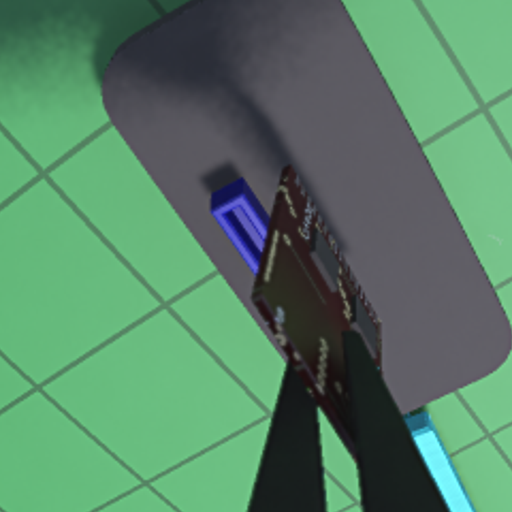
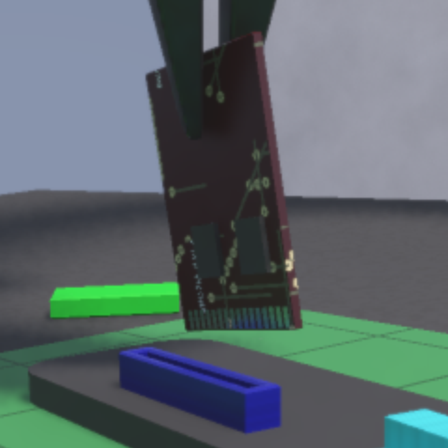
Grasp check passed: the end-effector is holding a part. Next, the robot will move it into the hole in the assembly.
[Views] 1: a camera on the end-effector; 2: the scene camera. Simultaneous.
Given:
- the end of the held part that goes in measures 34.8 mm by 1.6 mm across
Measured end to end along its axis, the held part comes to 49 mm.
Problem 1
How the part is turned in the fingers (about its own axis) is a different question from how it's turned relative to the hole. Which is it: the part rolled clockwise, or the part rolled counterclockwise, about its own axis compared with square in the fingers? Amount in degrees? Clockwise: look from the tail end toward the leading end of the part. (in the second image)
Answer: Counterclockwise, 23°
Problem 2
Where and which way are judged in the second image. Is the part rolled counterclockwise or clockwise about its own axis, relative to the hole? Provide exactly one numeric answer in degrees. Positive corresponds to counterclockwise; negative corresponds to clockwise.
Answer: 0
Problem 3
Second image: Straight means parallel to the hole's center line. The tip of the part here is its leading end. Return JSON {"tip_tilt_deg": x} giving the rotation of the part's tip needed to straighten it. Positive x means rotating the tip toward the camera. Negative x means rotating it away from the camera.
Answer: {"tip_tilt_deg": -6}
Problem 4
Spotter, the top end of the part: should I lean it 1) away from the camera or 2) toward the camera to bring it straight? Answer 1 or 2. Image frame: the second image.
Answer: 2
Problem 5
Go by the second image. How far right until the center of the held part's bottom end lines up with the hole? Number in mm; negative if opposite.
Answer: -8
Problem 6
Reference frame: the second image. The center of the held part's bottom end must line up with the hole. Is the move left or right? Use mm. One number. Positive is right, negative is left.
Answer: -8
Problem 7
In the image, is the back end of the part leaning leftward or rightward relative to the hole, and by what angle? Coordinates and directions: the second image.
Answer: Leftward, 7°
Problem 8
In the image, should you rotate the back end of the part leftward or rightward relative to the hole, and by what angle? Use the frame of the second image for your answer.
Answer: Rightward, 7°
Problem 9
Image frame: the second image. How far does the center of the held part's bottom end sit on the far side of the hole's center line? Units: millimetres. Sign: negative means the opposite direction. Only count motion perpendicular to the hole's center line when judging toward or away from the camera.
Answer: 11
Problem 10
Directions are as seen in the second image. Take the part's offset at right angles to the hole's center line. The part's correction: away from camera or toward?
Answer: Toward the camera.
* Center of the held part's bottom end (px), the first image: [333, 247]
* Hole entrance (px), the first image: [282, 284]
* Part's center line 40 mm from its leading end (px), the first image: [325, 367]
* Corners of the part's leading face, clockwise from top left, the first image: [282, 167], [290, 163], [380, 321], [373, 325]
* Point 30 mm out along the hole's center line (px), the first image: [289, 386]
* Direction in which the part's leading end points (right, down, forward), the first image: [0.04, -0.48, 0.88]
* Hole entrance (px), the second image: [193, 366]
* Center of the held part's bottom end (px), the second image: [240, 329]
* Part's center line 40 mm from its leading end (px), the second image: [206, 103]
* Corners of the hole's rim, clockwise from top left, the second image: [132, 351], [147, 349], [263, 384], [248, 387]
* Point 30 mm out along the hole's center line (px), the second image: [189, 191]
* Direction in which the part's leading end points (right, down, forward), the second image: [0.18, 0.97, 0.16]
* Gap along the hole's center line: 4 mm
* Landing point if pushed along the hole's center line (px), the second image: [240, 351]
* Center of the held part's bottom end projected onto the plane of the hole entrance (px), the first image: [331, 236]
